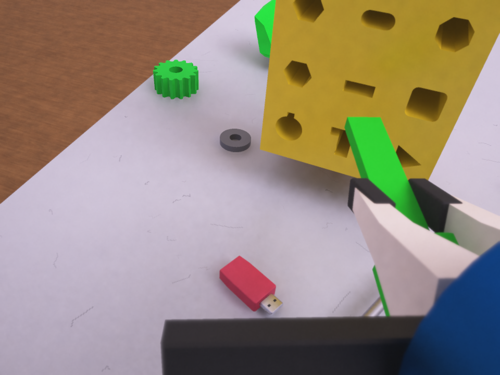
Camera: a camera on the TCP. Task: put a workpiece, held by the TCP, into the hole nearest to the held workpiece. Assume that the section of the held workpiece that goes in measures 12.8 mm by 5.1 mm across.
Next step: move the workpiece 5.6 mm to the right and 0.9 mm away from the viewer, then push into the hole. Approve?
Not yet. That move goes the wrong way. Swing the workpiece's rear end 25° to the left and 3° toward the viewer, pivoting on its tip. Move the workpiece 5.6 mm to the left and 0.9 mm away from the viewer. Then guide it straight in.

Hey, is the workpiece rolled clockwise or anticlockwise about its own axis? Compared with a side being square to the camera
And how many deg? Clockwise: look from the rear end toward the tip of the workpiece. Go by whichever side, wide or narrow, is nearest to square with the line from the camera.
30° clockwise
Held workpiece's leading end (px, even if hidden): [361, 121]
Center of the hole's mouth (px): [358, 89]
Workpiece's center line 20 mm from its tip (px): [375, 156]
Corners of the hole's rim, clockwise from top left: [345, 79], [375, 87], [372, 98], [342, 90]
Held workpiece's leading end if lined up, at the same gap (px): [346, 118]
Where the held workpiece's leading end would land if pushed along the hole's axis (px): [372, 91]
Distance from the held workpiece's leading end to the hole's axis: 5.7 mm
